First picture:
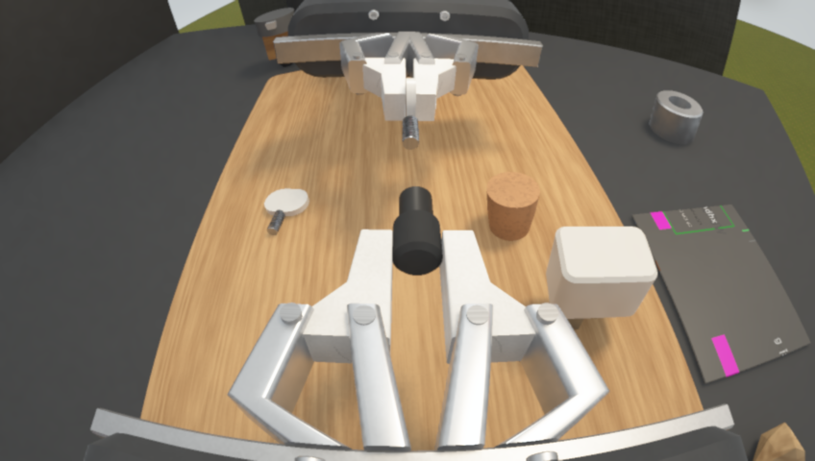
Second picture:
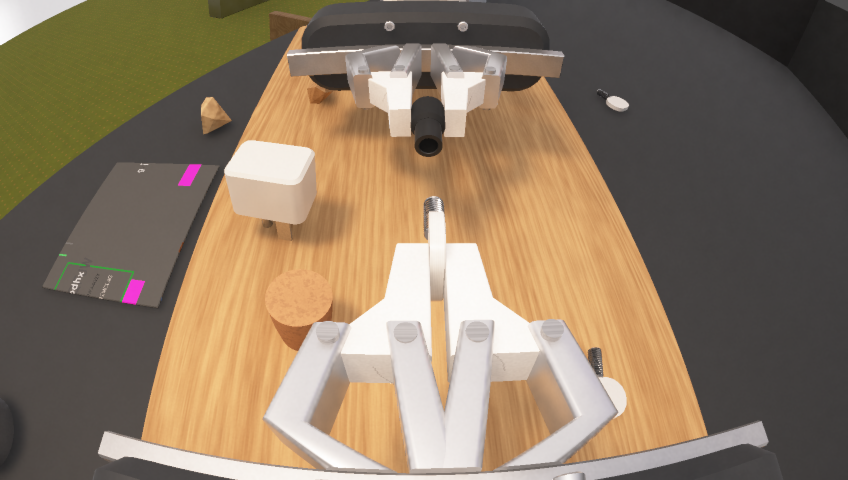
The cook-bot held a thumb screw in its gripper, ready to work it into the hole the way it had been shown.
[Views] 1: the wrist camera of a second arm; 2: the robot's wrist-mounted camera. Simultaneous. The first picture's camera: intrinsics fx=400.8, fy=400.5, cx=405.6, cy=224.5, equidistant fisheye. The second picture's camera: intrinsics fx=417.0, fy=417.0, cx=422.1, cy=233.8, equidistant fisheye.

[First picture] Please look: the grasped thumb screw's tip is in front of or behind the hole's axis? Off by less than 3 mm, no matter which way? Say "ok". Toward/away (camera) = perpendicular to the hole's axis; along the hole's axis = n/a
ok
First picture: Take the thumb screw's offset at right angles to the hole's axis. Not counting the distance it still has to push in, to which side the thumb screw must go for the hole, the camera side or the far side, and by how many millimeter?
To the far side, 0.9 mm.
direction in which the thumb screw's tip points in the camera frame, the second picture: [-0.01, -0.69, 0.73]
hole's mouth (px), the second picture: (428, 146)
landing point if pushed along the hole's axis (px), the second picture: (431, 144)
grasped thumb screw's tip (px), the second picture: (433, 203)
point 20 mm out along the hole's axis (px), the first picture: (414, 159)
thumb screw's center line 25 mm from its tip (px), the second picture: (436, 268)
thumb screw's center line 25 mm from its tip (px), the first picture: (409, 103)
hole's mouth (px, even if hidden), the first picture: (415, 199)
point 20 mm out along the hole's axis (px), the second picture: (429, 186)
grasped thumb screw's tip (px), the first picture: (410, 143)
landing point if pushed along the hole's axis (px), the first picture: (412, 196)
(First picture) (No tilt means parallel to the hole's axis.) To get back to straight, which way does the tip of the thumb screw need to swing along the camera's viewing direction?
Toward the camera
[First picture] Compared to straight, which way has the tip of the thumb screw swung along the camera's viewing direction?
Away from the camera
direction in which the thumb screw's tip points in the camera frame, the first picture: [0.00, 0.77, -0.64]
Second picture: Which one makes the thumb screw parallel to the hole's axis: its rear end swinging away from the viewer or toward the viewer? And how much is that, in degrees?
away, 6.4°
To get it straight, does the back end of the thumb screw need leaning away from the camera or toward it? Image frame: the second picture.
Away from the camera
